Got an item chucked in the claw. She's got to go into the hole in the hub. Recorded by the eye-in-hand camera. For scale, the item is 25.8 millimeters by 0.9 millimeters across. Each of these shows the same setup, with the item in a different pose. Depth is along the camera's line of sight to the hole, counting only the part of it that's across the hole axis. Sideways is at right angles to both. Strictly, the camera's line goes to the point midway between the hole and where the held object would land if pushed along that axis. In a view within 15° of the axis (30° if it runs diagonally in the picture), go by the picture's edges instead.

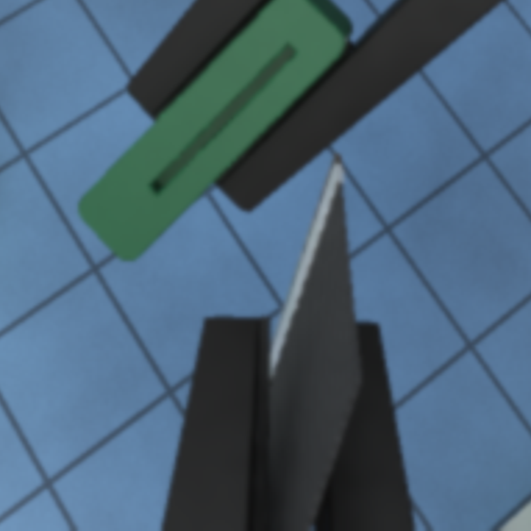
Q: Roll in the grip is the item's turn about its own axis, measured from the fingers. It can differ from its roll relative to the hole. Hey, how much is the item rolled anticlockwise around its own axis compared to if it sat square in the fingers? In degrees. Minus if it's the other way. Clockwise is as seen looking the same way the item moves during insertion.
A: -17
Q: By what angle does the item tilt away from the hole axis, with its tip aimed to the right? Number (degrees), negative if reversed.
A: -9
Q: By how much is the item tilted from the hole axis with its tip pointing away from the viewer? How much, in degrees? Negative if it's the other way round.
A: -2
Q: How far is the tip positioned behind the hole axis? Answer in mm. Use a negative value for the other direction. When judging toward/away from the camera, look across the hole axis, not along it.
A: +7.4
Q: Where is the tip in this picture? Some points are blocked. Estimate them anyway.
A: [305, 248]
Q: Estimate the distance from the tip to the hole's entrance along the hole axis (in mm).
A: 2.8 mm

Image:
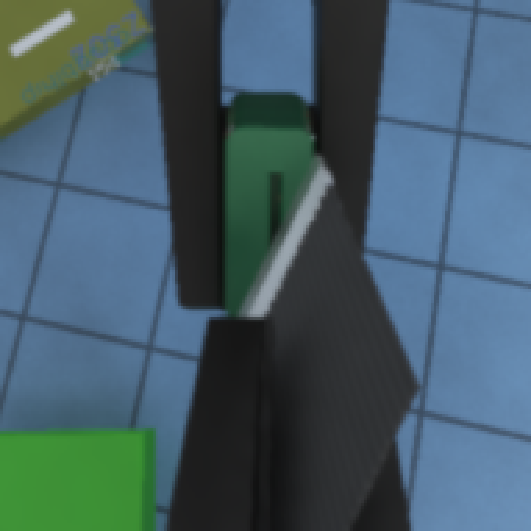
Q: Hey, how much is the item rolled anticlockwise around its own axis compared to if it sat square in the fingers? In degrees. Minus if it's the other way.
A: -25
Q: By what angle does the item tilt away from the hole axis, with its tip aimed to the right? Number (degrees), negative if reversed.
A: -5
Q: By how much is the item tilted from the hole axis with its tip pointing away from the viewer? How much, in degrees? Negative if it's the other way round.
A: 0
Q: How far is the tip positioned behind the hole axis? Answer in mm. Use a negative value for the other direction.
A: -4.0
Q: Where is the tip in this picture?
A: [274, 247]
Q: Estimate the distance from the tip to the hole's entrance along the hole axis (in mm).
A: 0.6 mm

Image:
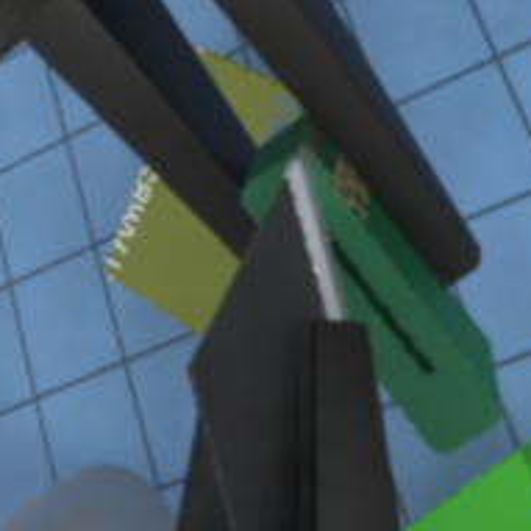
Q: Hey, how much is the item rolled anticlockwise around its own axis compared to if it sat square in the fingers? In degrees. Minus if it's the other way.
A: +16
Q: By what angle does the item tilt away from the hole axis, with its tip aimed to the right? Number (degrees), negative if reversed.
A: +5
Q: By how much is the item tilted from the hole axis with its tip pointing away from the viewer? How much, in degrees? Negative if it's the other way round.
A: -1
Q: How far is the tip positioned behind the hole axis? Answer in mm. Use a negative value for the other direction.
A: -5.1
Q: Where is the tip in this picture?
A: [328, 249]
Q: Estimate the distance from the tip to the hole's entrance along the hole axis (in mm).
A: 1.5 mm

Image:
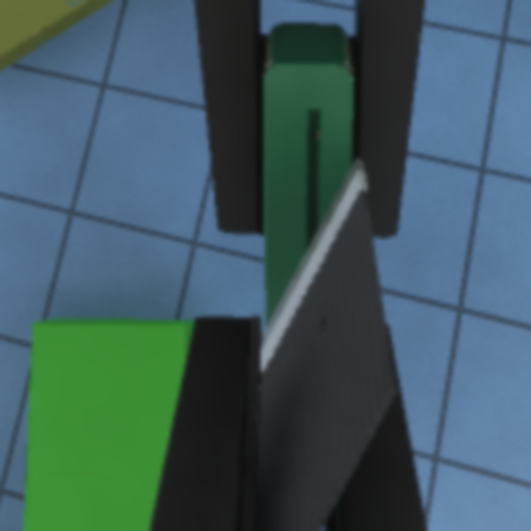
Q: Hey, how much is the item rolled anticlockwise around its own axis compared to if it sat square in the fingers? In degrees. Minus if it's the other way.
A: -27
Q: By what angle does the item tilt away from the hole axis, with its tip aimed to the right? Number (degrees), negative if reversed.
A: 0
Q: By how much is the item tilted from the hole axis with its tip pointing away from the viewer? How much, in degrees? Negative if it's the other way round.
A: +6
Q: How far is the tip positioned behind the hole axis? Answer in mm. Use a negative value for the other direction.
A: +4.3
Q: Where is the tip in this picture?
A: [312, 248]
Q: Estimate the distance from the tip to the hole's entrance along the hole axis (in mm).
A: 1.9 mm

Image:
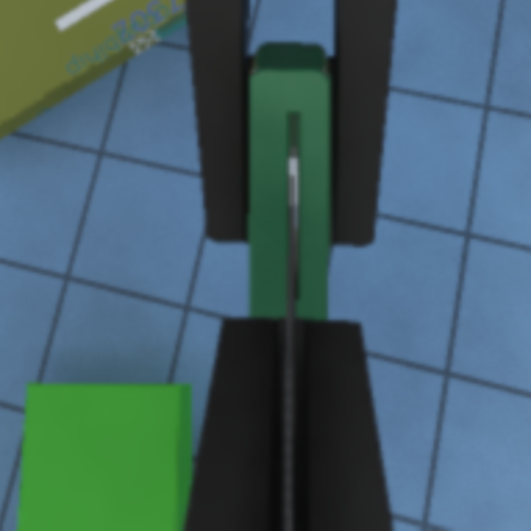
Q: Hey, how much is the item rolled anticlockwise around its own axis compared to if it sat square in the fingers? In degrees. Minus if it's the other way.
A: 0
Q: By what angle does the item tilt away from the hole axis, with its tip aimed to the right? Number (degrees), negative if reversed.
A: 0
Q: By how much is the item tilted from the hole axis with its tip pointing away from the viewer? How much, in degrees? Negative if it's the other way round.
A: 0
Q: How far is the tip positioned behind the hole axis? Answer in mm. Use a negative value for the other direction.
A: 0.0
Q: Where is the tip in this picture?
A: [293, 248]
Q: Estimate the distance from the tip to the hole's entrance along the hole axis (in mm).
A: 13.6 mm

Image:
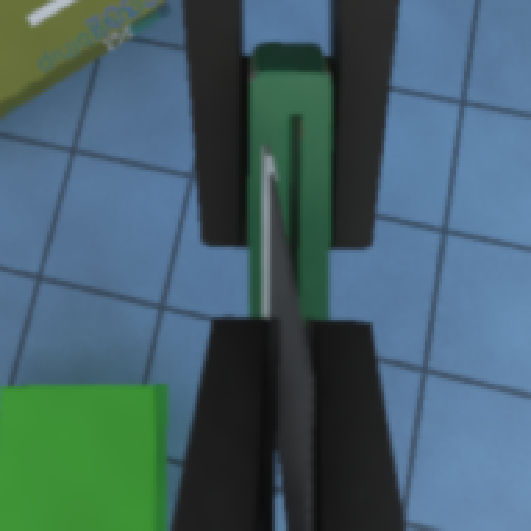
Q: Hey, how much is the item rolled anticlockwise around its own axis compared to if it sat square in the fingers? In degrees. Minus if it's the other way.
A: 0
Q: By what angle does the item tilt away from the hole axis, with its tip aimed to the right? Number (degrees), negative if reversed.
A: -3
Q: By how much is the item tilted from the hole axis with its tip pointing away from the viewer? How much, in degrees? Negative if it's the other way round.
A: -1
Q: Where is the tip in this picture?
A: [266, 244]
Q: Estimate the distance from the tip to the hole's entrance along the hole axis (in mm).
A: 10.0 mm

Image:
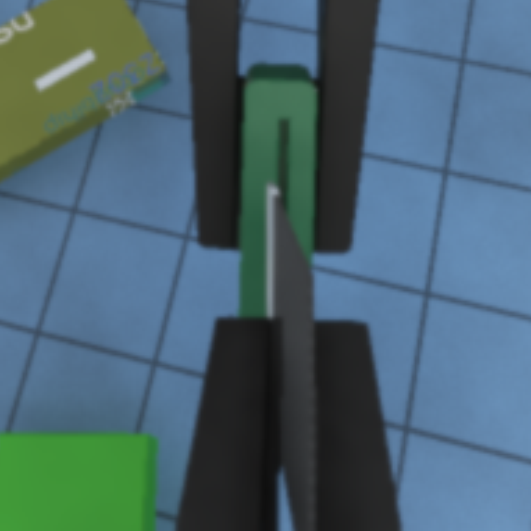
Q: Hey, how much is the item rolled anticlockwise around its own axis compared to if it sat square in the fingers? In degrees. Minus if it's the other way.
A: +1
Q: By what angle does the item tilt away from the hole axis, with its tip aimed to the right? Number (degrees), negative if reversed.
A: -3
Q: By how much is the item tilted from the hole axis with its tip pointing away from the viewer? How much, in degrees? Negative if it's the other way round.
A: +6
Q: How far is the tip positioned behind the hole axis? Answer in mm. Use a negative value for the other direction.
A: +1.8
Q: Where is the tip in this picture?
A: [270, 289]
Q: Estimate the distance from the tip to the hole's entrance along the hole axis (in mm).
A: 29.7 mm

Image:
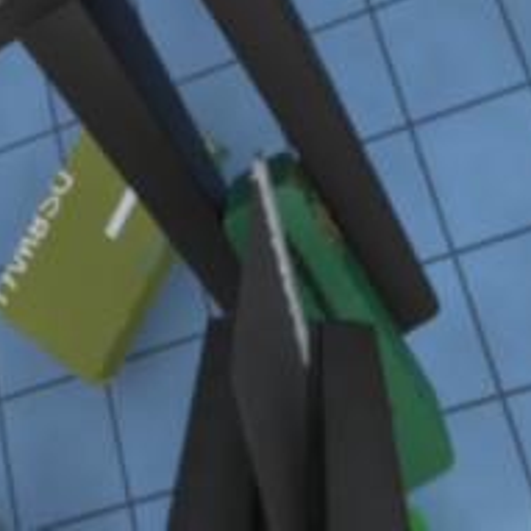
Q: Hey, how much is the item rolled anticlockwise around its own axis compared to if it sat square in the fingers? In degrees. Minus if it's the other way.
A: +14
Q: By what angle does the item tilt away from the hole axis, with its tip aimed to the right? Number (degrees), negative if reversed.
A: +2
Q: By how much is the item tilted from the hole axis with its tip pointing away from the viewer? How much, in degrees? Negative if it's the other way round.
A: -3
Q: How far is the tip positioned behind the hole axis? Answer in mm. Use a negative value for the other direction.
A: -11.5
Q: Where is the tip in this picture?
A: [283, 247]
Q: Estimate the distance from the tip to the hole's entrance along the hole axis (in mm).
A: 2.7 mm
